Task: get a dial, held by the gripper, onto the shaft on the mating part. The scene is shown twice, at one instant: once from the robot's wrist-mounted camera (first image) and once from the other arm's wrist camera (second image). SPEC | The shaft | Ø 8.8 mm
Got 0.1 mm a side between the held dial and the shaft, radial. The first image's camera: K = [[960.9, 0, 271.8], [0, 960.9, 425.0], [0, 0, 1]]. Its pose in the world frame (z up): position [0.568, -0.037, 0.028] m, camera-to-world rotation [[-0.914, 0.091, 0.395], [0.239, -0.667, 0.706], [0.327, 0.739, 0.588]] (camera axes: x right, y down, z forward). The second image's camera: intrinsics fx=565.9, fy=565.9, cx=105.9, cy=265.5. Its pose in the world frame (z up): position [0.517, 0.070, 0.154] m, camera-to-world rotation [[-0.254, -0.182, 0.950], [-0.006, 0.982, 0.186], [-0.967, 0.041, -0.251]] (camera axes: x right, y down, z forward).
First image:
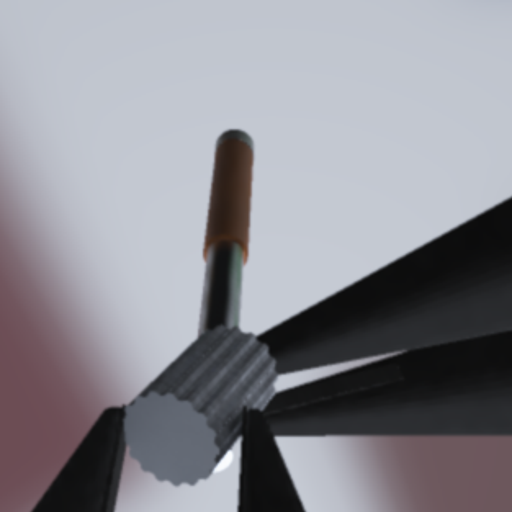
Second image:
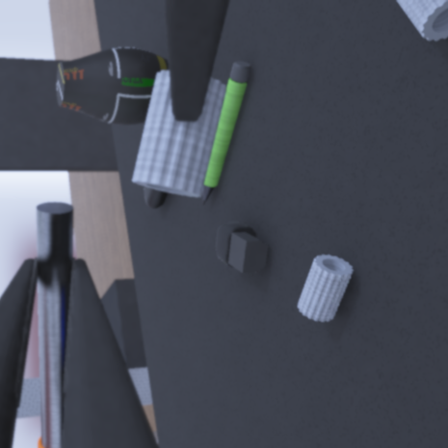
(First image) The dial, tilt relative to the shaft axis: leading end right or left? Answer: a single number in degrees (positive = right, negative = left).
21.2
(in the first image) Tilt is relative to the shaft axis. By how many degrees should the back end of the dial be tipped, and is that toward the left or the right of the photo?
21.2°, toward the right.
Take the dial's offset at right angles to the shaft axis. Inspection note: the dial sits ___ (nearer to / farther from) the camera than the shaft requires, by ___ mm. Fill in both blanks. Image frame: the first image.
Nearer to, 26.0 mm
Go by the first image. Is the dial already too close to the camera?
Yes
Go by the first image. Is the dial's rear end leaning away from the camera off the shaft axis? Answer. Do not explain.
No
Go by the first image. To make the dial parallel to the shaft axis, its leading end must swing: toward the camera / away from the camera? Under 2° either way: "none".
Toward
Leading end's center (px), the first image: [233, 369]
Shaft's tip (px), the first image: [207, 454]
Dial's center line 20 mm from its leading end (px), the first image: [179, 428]
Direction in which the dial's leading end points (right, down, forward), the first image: [0.36, -0.48, 0.81]
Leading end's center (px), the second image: [166, 189]
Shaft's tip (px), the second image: [54, 207]
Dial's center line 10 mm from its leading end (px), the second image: [177, 143]
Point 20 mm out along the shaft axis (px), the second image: [54, 120]
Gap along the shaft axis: 7.5 mm
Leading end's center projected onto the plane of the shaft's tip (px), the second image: [164, 221]
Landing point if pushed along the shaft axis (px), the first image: [235, 341]
